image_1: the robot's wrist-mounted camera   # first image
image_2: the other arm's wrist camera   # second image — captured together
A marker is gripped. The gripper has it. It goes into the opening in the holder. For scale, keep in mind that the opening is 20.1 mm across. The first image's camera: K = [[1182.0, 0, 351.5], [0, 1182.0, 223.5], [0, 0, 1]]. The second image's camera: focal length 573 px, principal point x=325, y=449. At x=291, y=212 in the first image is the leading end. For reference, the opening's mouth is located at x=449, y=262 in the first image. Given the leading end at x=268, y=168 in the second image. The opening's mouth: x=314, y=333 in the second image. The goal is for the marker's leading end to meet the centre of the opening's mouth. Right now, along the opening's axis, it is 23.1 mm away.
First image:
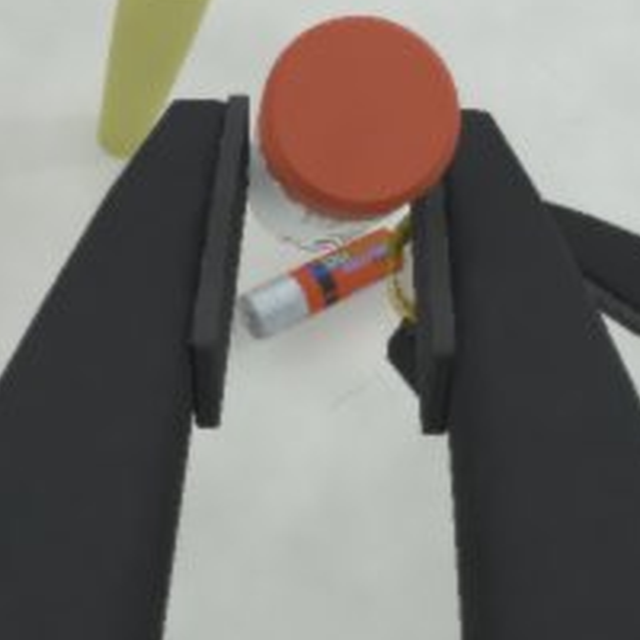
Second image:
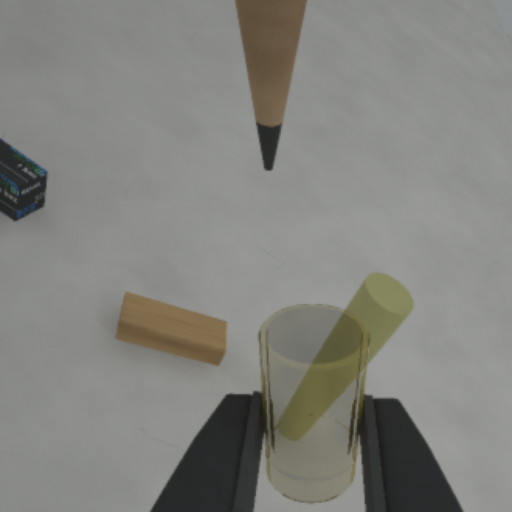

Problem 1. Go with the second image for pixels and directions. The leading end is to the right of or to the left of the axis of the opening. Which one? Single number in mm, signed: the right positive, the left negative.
-9.2
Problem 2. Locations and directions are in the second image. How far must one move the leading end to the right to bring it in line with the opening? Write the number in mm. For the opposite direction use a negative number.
9.2
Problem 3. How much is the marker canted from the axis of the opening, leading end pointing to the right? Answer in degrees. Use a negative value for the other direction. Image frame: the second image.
-3.0
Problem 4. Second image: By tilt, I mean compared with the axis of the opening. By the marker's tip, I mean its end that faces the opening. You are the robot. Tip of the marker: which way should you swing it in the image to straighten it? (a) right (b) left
a
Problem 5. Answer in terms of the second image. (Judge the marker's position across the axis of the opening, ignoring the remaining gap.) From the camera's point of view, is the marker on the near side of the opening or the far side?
The far side.
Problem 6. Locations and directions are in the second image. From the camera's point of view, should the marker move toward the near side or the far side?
Toward the near side.
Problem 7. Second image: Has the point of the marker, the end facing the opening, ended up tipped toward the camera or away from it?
Away from it
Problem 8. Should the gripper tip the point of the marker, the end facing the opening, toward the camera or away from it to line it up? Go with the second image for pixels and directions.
Toward the camera
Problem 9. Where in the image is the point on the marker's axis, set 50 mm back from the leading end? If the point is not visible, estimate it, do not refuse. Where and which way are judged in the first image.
x=322, y=169
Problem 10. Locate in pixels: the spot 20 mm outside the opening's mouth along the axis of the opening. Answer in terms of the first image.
x=455, y=249
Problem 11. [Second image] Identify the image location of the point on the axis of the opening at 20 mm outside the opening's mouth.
x=316, y=241
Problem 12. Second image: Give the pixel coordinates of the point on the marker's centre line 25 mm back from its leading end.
x=270, y=26
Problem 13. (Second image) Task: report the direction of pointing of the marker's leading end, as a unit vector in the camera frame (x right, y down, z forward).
[-0.09, 0.56, 0.82]
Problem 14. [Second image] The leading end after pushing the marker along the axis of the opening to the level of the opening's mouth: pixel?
x=272, y=270
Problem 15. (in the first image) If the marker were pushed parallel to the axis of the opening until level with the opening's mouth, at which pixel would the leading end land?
x=303, y=230
